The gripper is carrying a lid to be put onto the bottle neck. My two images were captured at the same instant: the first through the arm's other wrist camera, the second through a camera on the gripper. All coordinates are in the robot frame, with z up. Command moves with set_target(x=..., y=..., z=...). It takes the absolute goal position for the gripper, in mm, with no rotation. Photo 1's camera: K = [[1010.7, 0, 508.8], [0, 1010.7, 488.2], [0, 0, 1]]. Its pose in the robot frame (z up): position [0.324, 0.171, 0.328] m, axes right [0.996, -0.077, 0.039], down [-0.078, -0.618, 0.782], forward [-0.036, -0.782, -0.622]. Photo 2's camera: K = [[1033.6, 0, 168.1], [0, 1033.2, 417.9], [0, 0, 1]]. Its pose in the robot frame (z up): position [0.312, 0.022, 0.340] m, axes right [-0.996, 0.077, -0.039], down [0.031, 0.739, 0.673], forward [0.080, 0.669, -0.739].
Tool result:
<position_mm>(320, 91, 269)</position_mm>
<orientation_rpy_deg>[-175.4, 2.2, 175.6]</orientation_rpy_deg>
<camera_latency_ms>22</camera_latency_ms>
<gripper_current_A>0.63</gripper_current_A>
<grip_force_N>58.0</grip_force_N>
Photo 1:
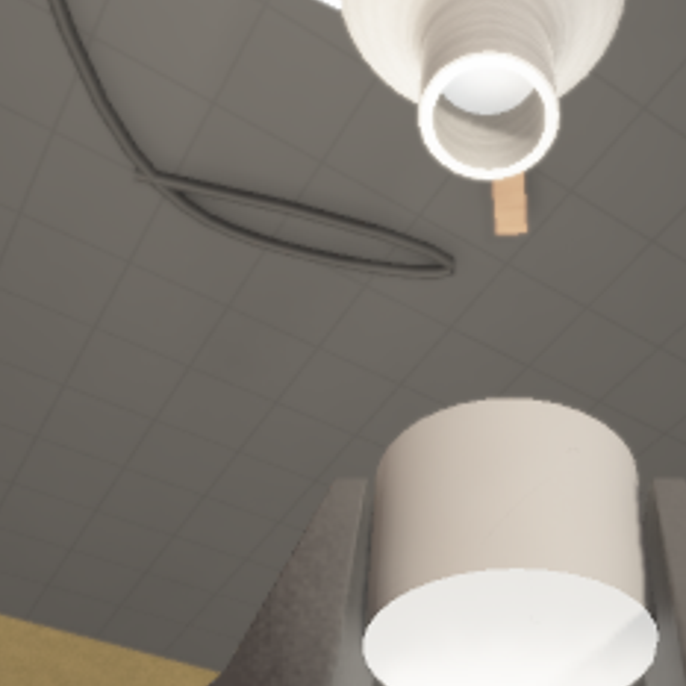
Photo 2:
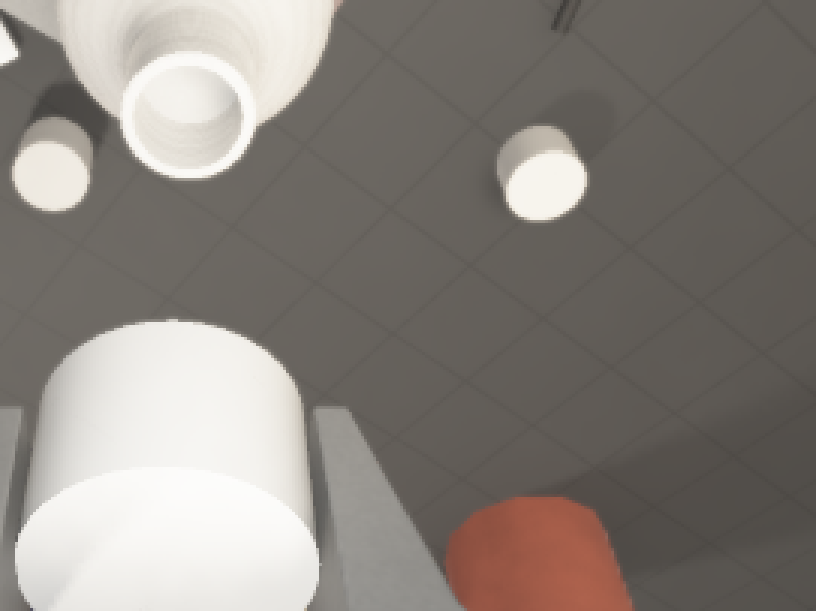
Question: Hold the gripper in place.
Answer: set_target(x=320, y=91, z=269)
